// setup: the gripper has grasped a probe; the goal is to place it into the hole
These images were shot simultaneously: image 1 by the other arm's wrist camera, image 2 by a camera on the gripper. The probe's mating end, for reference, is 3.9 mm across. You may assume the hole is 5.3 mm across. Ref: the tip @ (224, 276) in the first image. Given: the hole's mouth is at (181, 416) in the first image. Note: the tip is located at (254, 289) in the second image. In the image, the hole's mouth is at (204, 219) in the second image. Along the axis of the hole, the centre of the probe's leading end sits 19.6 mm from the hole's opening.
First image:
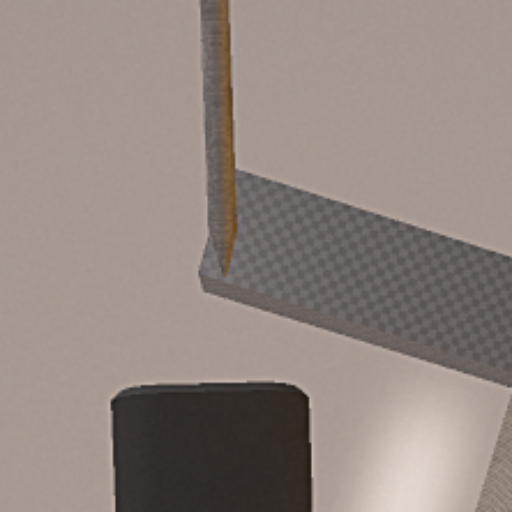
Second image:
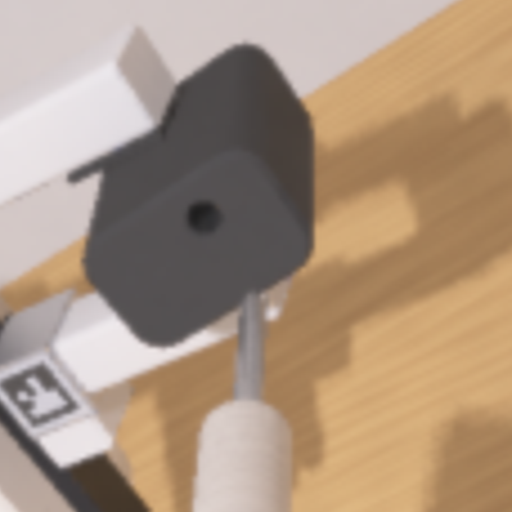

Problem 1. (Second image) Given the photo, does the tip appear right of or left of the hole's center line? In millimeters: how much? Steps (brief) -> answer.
Tip at (254, 289), hole at (204, 219)
Gap along the axis ≈ 19.6 mm
Pushed straight in, it lands at (257, 231)
Its miss has a component of 53.7 px right
Scale that way ≈ 6.48 px/mm
Offset = 53.7 / 6.48 = 8.3 mm
Final answer: Right, 8.3 mm
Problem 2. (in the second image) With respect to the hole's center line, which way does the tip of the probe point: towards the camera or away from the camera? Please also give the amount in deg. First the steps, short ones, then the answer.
If it were straight, the probe would be seen about 27° from end-on
It's seen about 27° from end-on
Its tail end leans 27 - 27 = 0°
Final answer: 0°
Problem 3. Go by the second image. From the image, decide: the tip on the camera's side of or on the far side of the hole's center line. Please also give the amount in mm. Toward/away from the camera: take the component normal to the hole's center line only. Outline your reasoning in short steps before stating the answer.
The second image: tip at (254, 289), hole at (204, 219)
The first image: tip at (224, 276), hole at (181, 416)
Let g be the gap along the axis, d the offset away from the second image's camera, and s the offset to the right in the second image
s ≈ 8.3 mm
In the second image it looks 8.8 mm out along the axis: 0.42 g + 0.91 d - 0.04 s = 8.8
In the first image it looks 18.4 mm out along the axis: 0.99 g + 0.11 d - 0.12 s = 18.4
Solving: g = 19.5 mm, d = 1.0 mm
Final answer: Far side, 1.0 mm
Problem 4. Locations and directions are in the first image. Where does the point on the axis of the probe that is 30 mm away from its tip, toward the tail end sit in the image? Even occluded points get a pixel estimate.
(216, 50)
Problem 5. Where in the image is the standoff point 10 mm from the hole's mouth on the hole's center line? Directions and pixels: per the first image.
(178, 338)
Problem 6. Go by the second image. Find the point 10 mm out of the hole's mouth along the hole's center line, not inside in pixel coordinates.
(201, 248)
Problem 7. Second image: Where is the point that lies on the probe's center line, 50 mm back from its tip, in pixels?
(244, 481)
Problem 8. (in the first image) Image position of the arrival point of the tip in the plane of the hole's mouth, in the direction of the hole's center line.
(229, 422)
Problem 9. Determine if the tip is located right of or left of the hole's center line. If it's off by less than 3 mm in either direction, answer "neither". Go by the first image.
Right
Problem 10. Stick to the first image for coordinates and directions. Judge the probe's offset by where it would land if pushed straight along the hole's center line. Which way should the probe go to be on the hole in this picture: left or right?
left
